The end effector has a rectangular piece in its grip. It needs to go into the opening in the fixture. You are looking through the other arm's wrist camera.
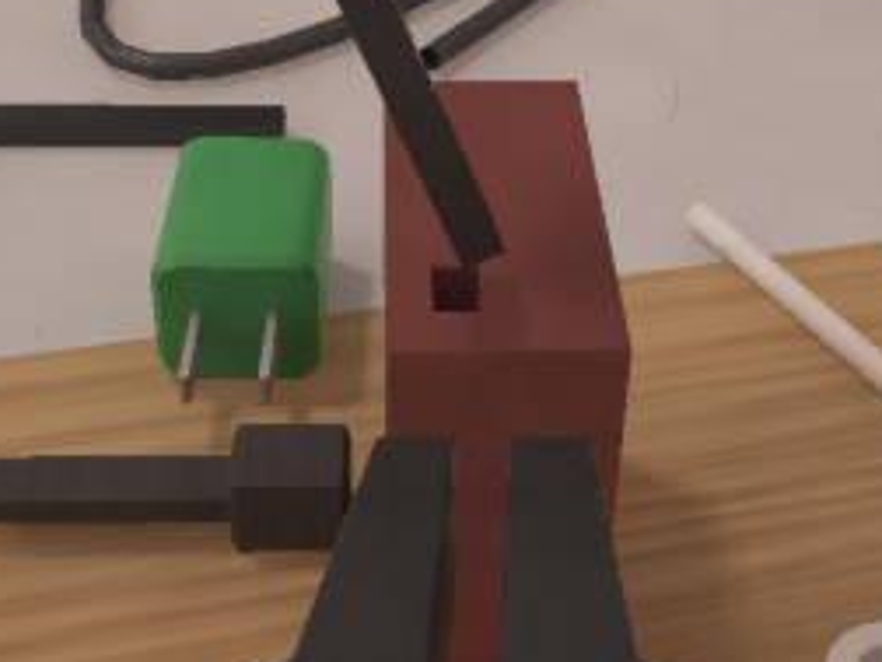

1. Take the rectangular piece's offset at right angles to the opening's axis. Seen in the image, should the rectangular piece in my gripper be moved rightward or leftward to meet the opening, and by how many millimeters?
Leftward, 2.4 mm

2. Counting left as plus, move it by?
2.4 mm

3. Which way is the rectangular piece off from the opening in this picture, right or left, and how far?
Right, 2.4 mm

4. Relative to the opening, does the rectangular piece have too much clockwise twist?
No.

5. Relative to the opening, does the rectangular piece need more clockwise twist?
Yes.

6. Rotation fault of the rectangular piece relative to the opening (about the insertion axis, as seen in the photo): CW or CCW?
CCW

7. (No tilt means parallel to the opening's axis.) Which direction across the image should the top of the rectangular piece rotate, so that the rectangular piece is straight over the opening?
Right

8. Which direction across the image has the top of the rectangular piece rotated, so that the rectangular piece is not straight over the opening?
Left

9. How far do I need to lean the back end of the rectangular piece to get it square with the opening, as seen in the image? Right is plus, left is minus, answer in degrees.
22°
